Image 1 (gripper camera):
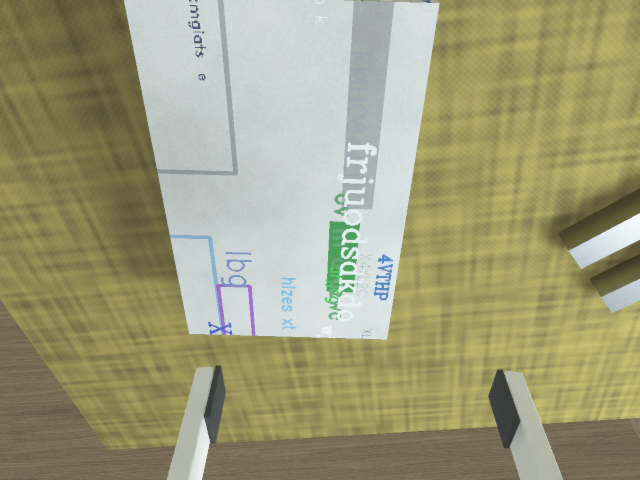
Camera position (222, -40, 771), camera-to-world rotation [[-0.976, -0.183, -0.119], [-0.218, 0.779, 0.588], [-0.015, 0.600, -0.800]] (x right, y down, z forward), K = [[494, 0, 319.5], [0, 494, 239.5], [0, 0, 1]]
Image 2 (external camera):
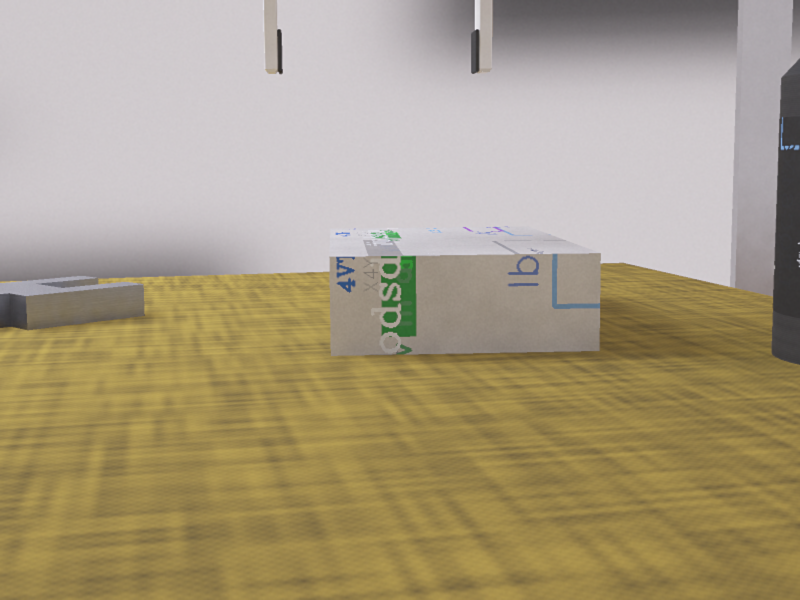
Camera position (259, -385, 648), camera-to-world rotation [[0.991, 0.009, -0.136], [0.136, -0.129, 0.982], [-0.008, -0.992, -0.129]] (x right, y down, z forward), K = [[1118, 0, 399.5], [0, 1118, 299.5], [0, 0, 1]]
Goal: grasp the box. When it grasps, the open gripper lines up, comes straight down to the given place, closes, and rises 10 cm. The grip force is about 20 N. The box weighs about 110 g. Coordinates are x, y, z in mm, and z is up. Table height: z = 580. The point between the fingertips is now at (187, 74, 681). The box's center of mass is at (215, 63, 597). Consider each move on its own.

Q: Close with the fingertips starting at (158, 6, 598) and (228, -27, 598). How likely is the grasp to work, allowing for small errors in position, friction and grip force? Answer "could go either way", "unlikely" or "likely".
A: unlikely

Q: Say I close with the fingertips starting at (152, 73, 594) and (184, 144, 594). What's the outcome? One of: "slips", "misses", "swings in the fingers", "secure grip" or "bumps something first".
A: slips

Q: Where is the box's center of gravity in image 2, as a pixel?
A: (445, 280)
